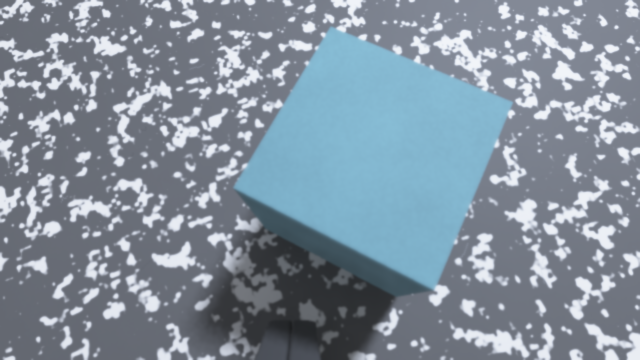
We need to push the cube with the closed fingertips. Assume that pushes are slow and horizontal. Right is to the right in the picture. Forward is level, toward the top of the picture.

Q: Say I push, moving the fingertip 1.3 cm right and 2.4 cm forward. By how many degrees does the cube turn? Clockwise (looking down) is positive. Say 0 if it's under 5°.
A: 0

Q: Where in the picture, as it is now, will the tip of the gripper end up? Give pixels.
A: (337, 238)
